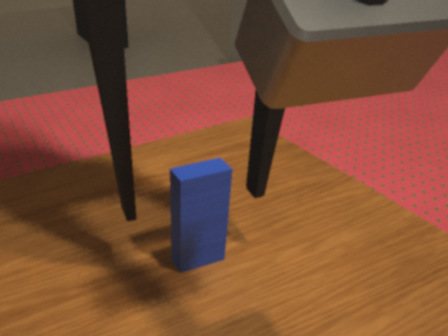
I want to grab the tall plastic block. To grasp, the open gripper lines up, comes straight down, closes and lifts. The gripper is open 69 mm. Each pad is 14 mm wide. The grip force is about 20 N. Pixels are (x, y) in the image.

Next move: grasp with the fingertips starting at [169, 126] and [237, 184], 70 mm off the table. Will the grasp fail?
Yes
